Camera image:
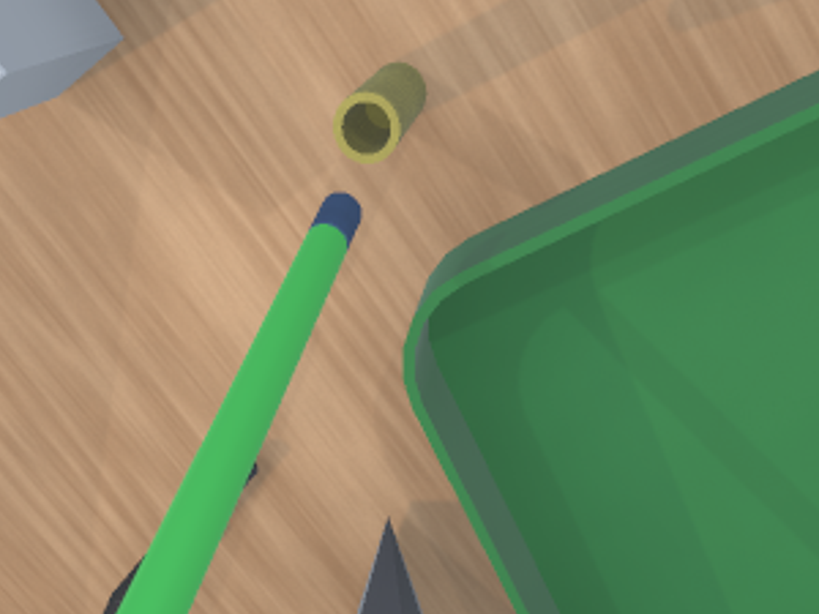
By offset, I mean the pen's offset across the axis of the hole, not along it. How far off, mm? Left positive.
4.6 mm
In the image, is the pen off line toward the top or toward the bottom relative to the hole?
Toward the bottom
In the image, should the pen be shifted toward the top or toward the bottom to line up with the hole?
Toward the top
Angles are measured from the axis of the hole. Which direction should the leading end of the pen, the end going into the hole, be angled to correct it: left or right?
left
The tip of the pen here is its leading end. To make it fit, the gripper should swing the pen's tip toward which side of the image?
Left
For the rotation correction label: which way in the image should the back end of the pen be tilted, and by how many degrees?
Right, 3°
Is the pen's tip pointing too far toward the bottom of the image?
No
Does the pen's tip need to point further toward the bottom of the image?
Yes
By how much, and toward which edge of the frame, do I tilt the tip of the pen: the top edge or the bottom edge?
12° toward the bottom edge
